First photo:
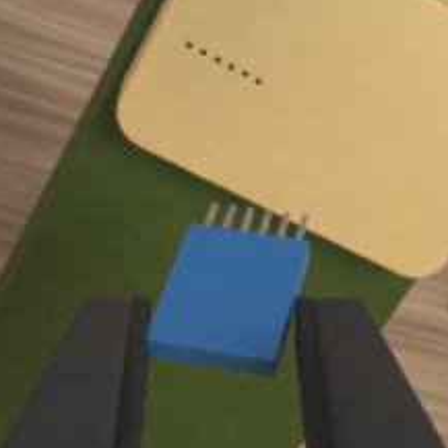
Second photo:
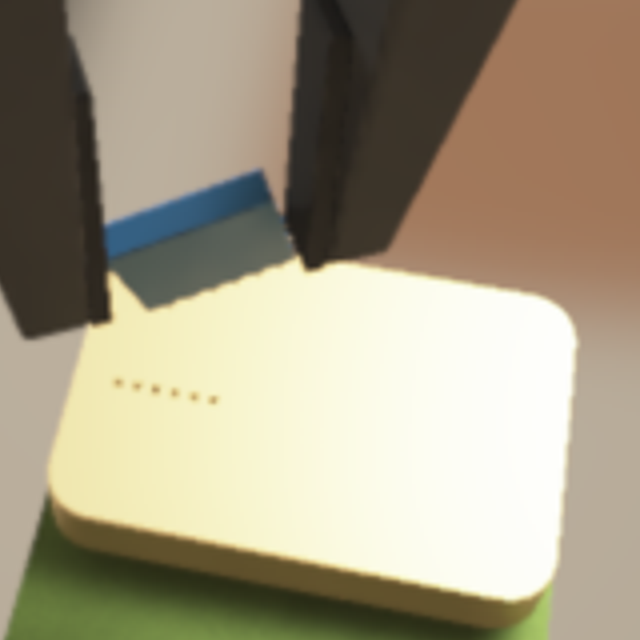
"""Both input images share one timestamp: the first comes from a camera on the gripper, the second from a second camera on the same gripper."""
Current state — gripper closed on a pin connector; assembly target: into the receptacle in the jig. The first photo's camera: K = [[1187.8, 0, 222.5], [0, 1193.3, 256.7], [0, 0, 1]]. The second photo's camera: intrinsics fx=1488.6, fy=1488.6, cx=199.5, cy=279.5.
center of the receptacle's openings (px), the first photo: [223, 64]
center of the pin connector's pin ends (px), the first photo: [260, 210]
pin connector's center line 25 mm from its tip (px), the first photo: [215, 342]
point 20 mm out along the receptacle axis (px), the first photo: [224, 108]
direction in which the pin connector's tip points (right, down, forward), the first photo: [0.24, -0.68, 0.69]
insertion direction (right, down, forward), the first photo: [0.00, -0.47, 0.88]
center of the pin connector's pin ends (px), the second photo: [225, 285]
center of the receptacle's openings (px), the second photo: [165, 391]
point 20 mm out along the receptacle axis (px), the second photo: [162, 309]
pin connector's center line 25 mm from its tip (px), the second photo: [187, 222]
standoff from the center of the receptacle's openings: 36 mm
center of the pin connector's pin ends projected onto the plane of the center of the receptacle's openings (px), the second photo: [221, 439]
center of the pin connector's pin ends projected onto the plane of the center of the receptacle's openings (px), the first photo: [254, 115]
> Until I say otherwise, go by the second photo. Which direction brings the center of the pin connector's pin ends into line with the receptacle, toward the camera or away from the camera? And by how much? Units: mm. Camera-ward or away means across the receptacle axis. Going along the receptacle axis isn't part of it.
away, 7 mm
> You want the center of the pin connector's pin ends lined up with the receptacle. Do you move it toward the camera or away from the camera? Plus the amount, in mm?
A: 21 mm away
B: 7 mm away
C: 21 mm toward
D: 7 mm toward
B
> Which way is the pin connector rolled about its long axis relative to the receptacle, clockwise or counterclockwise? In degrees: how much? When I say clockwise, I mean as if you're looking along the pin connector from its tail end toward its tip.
counterclockwise, 28.3°
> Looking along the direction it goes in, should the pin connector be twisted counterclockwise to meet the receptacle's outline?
No.
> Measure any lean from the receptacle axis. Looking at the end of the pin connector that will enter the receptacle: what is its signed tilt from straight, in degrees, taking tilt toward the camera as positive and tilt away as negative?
-19.5°
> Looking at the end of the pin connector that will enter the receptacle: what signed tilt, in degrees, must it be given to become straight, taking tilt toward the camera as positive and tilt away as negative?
19.5°
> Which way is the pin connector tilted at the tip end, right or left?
Right
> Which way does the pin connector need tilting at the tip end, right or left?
Left
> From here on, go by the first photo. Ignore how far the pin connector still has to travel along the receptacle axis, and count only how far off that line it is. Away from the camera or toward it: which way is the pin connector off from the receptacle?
away
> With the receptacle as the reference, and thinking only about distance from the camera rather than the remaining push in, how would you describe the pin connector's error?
Further from the camera than the target
